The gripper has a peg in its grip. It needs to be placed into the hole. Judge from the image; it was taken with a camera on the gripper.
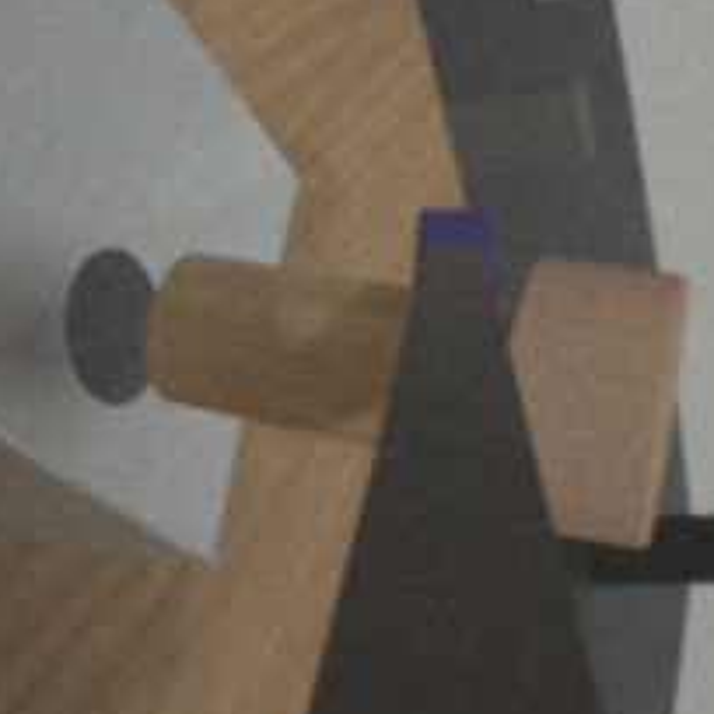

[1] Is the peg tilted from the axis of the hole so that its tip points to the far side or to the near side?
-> near side
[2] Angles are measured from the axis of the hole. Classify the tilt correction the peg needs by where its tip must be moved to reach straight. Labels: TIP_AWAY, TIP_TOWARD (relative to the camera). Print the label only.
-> TIP_AWAY
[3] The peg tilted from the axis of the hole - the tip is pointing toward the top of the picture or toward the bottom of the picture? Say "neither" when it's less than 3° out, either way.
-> up
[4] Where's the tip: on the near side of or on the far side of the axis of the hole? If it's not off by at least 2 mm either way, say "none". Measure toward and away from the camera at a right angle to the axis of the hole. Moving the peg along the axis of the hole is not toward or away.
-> none
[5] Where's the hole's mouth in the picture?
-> (116, 327)
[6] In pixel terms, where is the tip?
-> (186, 327)
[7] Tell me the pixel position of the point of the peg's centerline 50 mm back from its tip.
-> (623, 405)
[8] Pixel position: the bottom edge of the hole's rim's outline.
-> (120, 406)
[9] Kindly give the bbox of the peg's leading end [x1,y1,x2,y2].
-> [145, 252, 223, 402]
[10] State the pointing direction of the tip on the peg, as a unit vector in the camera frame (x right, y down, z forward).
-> [-0.96, -0.11, 0.27]
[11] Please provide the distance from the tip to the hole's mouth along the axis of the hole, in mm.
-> 10.8 mm
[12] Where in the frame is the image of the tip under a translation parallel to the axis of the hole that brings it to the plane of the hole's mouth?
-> (113, 329)
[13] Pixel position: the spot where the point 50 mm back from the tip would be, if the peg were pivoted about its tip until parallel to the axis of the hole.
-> (623, 305)
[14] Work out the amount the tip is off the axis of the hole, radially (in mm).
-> 0.6 mm
